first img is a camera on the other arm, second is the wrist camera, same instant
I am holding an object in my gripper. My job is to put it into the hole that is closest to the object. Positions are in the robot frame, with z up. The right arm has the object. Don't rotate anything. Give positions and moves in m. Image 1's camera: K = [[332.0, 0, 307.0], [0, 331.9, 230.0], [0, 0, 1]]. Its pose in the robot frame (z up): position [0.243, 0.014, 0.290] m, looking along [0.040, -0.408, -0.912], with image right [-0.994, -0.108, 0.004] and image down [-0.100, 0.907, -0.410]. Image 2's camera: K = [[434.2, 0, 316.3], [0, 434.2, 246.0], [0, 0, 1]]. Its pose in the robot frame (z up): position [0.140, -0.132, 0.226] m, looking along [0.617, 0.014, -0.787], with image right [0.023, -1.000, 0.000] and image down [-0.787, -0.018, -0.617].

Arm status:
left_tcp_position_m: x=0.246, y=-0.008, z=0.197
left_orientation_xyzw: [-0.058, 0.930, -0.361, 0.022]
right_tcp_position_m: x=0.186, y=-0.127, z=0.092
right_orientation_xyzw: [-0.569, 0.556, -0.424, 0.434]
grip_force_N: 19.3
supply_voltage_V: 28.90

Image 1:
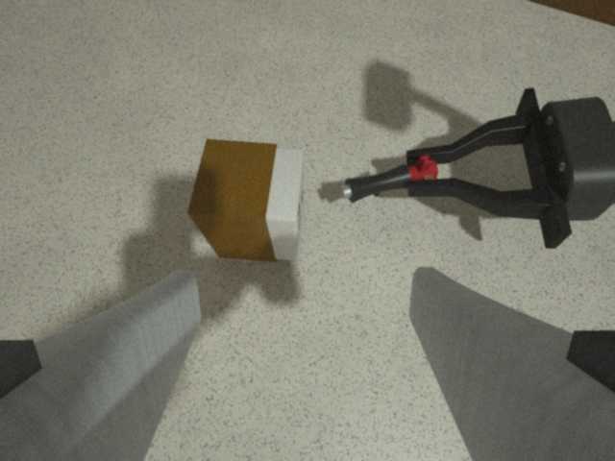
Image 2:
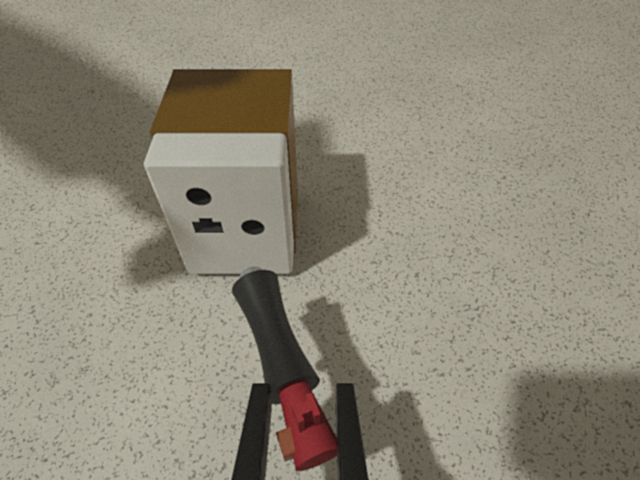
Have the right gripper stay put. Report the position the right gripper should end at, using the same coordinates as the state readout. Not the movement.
x=0.186, y=-0.127, z=0.092
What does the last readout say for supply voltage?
28.90 V
